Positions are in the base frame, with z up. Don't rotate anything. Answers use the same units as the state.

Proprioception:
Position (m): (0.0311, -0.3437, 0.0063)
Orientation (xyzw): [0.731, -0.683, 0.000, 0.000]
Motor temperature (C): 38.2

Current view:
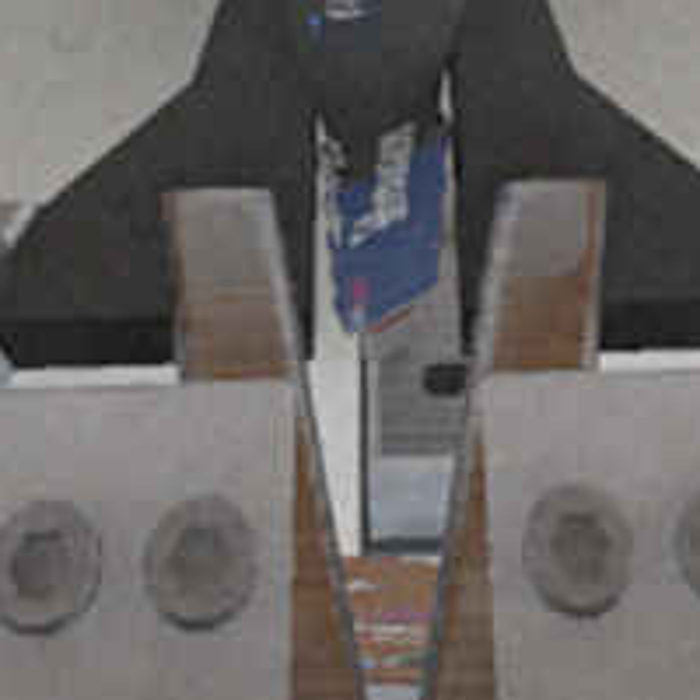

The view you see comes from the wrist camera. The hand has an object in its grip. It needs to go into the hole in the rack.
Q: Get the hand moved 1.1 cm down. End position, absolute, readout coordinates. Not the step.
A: (0.0311, -0.3437, -0.0047)
